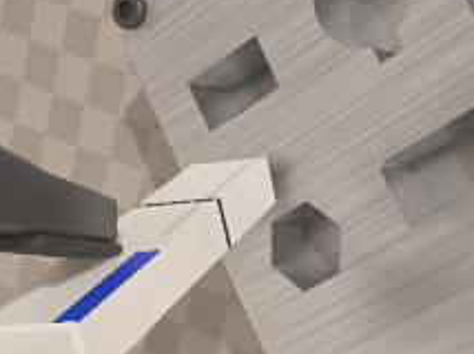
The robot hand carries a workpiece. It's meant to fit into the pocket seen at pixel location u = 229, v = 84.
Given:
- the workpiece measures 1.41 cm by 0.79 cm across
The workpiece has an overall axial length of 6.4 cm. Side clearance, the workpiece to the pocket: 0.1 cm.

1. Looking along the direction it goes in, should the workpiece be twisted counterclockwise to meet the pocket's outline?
Yes.
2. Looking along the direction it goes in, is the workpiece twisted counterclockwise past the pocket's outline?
No.
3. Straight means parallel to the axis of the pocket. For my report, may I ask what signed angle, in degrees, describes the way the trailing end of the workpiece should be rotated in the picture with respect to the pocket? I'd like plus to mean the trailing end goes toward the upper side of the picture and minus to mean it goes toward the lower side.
+17°
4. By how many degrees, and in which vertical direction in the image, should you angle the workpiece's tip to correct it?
17° down
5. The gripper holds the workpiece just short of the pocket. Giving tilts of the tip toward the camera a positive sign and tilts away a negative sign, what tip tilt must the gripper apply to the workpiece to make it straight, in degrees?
+11°
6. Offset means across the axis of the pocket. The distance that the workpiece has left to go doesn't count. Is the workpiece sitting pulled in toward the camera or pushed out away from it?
Pulled in toward the camera, 4.0 mm.
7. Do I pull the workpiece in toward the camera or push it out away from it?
Push it out away from the camera, 4.0 mm.
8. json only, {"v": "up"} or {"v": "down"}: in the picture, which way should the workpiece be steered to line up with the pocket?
{"v": "up"}
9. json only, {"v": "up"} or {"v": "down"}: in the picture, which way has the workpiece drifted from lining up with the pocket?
{"v": "down"}
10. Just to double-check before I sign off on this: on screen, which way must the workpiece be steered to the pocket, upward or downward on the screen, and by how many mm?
Upward, 16.8 mm
